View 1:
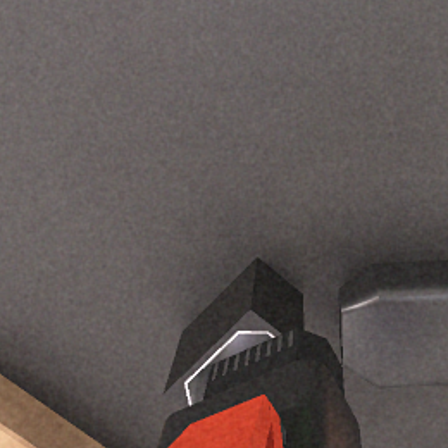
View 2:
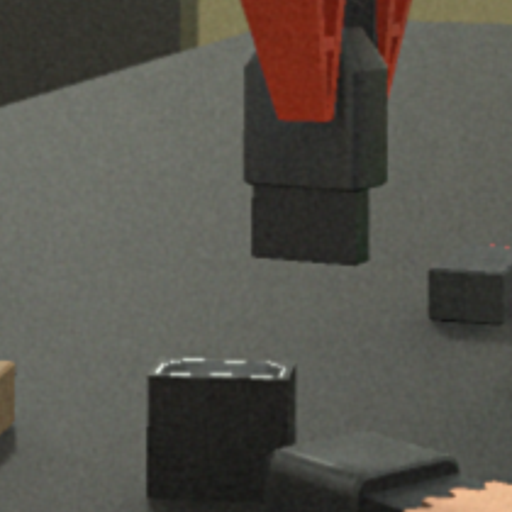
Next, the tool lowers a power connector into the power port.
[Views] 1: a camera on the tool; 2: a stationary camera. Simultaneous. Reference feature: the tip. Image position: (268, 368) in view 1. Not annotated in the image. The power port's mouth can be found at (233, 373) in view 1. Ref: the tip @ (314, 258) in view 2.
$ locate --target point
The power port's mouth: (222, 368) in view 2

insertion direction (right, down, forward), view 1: [-0.05, -0.34, 0.94]
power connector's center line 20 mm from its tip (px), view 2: (315, 125)
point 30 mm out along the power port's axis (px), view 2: (223, 167)
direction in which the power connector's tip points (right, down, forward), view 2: [-0.01, 1.00, 0.00]
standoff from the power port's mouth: 16.0 mm
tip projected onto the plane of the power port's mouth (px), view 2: (313, 365)
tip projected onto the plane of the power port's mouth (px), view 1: (272, 304)
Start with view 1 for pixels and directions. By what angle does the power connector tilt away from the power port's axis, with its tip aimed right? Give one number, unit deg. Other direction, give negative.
1
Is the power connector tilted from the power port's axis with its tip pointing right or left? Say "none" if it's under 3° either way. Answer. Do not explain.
none
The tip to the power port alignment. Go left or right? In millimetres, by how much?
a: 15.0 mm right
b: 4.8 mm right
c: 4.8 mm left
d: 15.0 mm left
c
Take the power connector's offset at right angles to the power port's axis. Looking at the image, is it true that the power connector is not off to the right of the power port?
No
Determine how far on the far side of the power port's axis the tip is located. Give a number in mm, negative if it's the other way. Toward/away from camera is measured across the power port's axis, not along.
-12.9
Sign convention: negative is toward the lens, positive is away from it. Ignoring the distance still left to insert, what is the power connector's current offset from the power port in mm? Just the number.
-12.9
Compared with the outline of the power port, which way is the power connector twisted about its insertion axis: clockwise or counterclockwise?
It's twisted clockwise.
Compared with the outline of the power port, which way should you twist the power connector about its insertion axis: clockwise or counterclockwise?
Twist it counterclockwise.
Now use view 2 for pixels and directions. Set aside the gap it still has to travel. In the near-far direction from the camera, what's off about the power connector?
It's too far from the camera.
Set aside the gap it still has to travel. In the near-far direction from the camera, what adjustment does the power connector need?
Move it nearer the camera.
